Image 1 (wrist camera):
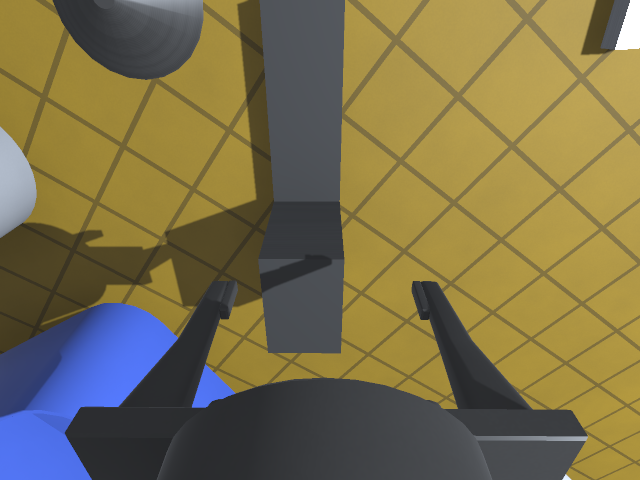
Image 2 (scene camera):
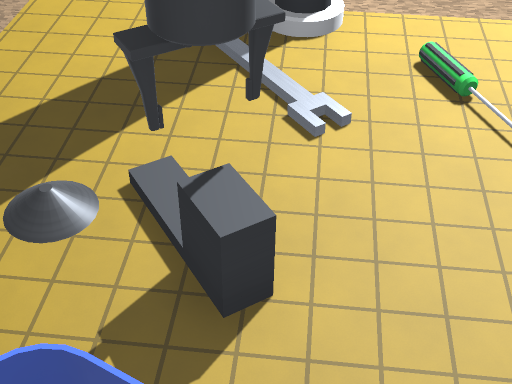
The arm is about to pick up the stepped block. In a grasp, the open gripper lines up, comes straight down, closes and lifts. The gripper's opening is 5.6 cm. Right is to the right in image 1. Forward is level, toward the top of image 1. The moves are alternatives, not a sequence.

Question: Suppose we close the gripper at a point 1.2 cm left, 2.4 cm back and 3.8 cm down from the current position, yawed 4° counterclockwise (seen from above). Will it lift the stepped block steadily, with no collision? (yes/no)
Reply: yes

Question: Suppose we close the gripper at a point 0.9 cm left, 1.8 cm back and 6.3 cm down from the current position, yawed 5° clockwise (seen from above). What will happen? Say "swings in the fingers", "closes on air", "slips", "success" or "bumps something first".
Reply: success

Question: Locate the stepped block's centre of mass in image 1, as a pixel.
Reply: (306, 230)

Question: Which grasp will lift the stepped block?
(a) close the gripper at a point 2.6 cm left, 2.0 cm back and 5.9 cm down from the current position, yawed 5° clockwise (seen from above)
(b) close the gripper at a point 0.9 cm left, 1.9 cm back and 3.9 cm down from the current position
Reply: (b)

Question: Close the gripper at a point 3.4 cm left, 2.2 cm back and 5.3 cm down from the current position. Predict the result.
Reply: A finger hits the stepped block on the way in.

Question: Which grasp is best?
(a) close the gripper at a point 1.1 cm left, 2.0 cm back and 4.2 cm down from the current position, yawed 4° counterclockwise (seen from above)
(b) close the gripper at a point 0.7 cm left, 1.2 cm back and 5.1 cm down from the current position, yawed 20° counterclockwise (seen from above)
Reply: (a)
